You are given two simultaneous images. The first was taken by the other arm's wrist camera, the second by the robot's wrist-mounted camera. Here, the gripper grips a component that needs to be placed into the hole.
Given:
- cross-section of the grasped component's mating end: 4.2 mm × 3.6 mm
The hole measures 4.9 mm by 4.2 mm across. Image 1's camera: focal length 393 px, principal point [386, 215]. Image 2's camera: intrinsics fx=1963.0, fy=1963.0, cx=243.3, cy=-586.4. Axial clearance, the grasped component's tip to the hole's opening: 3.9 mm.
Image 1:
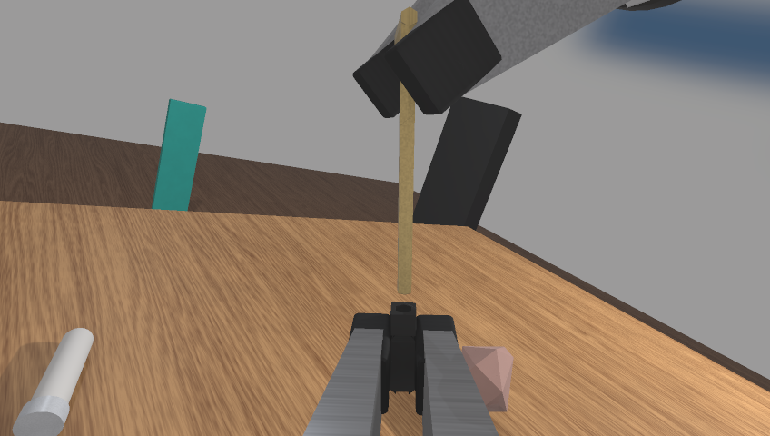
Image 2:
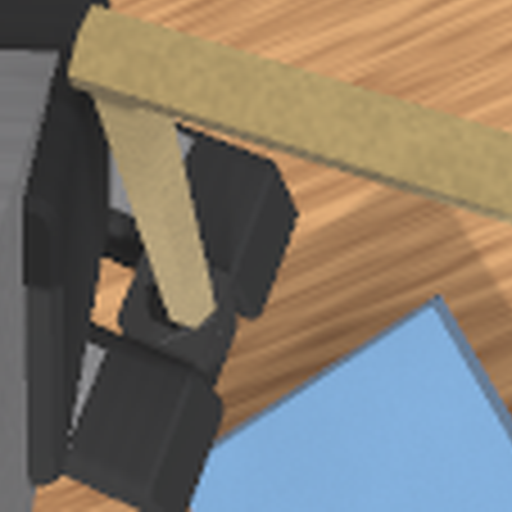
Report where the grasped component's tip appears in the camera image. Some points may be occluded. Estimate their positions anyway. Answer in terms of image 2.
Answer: [190, 300]
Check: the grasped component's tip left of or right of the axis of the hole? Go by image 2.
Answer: right
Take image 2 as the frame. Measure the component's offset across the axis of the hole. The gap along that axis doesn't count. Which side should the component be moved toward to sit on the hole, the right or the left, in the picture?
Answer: left
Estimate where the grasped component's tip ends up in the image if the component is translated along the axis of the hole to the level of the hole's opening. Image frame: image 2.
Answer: [192, 309]
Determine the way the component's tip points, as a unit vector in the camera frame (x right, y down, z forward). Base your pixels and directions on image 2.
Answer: [0.03, 0.55, 0.83]
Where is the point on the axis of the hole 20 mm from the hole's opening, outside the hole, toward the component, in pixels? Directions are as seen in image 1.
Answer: [404, 236]
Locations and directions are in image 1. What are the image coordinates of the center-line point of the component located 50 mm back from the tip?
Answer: [407, 100]
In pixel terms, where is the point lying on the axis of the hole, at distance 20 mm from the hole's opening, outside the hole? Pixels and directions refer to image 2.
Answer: [157, 249]
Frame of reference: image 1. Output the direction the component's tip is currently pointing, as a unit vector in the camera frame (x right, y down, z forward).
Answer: [0.00, 0.98, 0.22]
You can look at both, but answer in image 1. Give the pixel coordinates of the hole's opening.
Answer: [403, 308]
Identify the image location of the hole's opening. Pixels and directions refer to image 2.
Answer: [173, 298]
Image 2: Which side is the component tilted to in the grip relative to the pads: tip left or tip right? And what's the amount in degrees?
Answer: 0.0 degrees
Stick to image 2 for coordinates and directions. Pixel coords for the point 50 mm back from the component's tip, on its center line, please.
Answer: [146, 146]
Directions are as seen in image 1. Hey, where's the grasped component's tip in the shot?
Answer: [404, 292]
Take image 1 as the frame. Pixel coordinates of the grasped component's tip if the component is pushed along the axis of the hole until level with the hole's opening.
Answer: [404, 305]
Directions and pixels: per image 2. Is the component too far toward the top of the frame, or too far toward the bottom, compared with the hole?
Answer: Too far toward the bottom
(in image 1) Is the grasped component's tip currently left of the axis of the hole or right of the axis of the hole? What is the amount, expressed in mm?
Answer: right, 0.1 mm
